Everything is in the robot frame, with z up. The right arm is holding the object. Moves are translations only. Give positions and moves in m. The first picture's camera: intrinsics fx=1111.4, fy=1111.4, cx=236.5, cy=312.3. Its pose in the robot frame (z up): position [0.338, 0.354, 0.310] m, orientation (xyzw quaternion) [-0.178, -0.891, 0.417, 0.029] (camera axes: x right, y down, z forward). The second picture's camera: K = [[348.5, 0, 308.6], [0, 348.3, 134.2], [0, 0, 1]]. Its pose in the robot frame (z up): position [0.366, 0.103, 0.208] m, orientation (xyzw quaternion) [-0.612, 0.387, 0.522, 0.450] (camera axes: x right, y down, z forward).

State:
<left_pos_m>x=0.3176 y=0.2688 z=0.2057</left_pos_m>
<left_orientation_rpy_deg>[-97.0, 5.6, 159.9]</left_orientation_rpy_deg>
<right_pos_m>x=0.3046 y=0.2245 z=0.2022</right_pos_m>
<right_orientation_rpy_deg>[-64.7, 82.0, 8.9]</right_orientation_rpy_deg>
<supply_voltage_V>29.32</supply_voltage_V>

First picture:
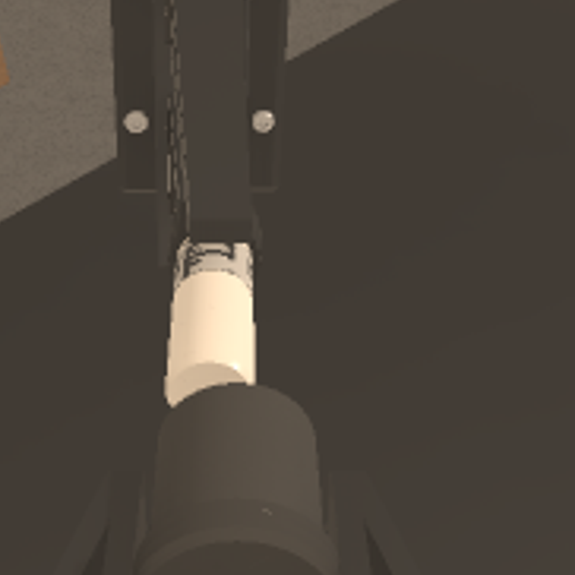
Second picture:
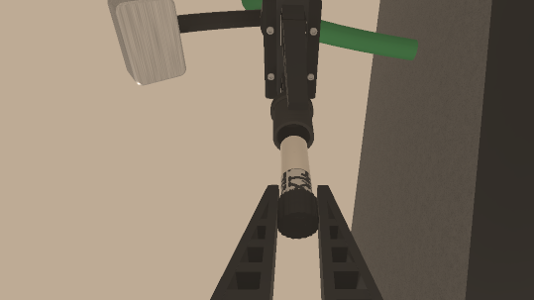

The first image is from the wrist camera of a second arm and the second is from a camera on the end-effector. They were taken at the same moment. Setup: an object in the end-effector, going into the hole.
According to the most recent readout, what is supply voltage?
29.32 V

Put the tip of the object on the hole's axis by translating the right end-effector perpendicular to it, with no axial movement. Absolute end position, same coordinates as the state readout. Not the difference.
x=0.3013 y=0.2257 z=0.2014

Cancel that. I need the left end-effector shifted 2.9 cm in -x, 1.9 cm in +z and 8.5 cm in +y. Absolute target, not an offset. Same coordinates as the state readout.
x=0.2886 y=0.3538 z=0.2247
